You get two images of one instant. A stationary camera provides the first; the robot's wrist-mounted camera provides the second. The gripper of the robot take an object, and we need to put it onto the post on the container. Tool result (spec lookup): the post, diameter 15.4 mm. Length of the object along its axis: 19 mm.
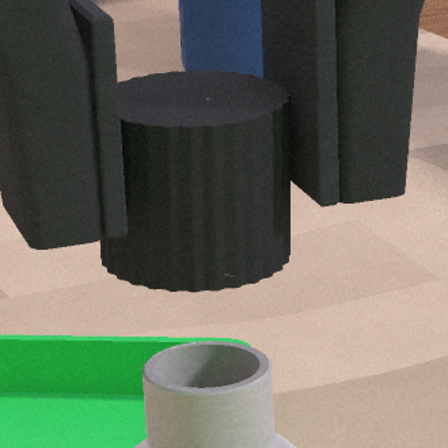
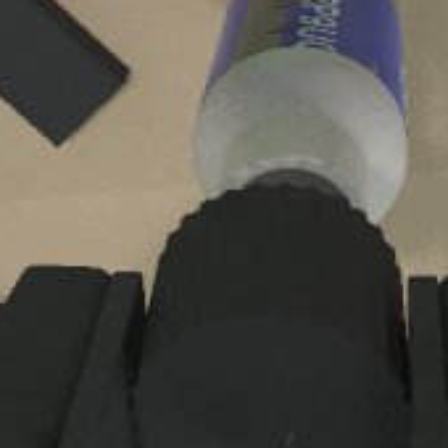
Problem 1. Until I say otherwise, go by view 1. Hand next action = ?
Shift the object 0.07 cm right and 0.12 cm to the near side. Then guide it straight on.
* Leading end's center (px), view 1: (195, 255)
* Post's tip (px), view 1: (206, 365)
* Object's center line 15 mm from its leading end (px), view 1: (192, 133)
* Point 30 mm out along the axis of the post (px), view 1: (194, 123)
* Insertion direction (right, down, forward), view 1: [0.08, 0.93, 0.36]
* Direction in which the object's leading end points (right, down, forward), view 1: [0.05, 0.92, 0.38]
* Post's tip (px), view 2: (291, 223)
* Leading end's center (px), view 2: (278, 287)
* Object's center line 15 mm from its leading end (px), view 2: (272, 391)
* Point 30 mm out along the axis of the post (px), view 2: (271, 410)
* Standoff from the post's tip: 1.36 cm
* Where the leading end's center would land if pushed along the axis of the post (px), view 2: (287, 212)
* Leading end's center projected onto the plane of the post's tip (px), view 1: (200, 362)
